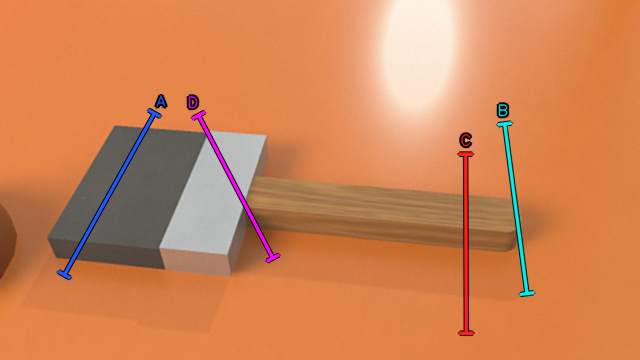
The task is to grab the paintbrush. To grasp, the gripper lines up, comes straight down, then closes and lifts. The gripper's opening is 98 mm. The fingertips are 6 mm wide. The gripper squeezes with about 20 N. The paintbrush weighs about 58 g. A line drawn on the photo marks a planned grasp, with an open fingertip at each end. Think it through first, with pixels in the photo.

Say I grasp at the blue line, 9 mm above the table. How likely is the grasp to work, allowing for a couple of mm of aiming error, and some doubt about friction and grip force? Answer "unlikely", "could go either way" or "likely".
Open fingertips: (64, 274) and (154, 113)
Way in: clear.
The fingers overlap it by 3 mm from their tips.
Width at the pads: 68 mm
Once gripped, the pads press on it head-on.
Weight: about 58 g
Center of mass: (235, 199), 52 mm horizontally from the middle of where it's gripped
The pads can hold that.
Answer: likely
